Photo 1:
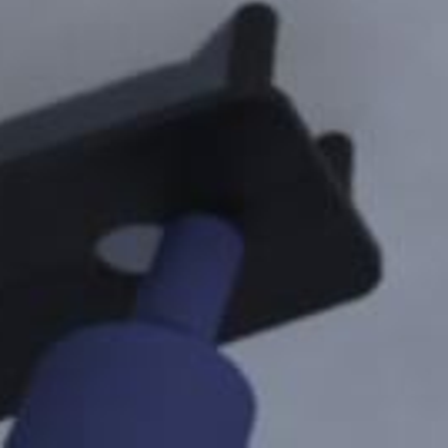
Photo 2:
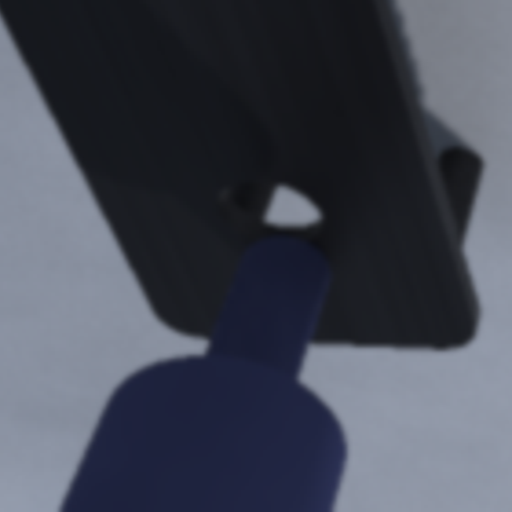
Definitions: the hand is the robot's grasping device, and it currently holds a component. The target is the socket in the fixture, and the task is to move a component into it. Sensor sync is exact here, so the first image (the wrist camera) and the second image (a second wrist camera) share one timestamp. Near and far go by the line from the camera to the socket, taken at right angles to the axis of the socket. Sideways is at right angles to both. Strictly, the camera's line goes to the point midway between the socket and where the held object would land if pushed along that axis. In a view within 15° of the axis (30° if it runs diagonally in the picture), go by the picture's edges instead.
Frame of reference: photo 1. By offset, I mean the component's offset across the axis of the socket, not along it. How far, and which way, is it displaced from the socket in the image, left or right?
5.9 mm right

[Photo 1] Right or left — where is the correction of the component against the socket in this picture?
Left

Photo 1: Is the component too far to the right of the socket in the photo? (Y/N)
Y

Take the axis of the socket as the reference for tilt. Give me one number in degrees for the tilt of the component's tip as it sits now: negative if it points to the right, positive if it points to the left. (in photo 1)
-10°

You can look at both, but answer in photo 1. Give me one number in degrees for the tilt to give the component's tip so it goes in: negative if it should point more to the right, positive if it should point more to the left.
+10°

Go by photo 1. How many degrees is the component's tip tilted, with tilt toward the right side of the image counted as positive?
10°

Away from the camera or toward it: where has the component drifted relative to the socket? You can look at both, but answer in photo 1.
Toward it

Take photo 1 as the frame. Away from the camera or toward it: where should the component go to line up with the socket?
Away from it
